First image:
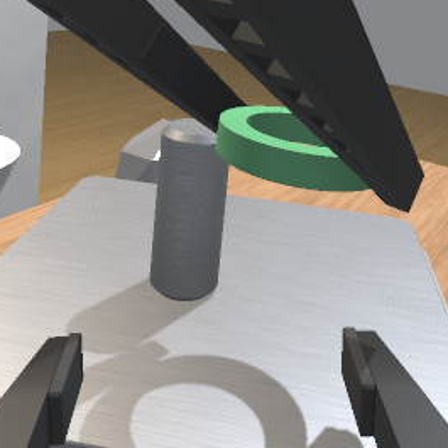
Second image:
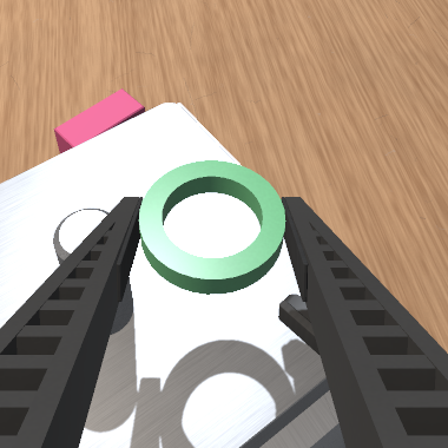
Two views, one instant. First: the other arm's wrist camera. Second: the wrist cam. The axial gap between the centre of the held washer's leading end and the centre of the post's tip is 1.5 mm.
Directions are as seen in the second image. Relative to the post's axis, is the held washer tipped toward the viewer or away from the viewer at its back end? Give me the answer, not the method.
away

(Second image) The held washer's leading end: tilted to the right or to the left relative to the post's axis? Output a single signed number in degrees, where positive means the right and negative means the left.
-1

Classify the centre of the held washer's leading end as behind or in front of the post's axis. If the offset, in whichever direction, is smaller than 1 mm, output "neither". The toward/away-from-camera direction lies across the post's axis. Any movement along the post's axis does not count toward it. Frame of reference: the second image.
in front
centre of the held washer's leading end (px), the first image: [300, 159]
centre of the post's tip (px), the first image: [197, 126]
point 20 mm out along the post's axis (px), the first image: [204, 49]
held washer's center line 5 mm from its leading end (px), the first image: [304, 137]
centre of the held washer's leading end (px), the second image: [211, 231]
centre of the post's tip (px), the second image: [86, 232]
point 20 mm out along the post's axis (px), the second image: [75, 186]
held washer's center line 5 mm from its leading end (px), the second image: [212, 219]
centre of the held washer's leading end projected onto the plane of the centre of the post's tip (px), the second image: [211, 234]
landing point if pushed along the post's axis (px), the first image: [299, 165]

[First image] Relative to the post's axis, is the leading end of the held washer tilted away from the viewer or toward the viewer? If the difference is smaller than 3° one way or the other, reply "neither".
neither
